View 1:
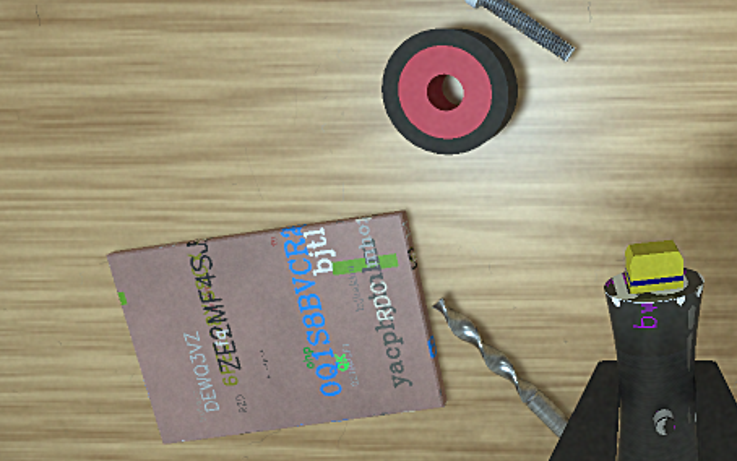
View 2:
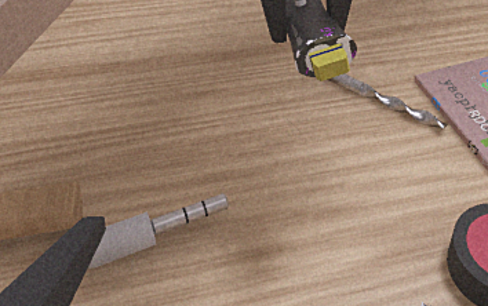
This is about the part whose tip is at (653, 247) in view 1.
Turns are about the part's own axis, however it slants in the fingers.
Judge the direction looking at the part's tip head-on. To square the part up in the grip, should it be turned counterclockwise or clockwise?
clockwise
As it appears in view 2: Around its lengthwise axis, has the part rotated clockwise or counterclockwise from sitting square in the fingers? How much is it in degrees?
11° counterclockwise
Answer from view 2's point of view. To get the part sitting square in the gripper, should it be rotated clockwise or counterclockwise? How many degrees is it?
11° clockwise
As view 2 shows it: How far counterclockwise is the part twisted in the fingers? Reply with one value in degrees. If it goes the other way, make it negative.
11
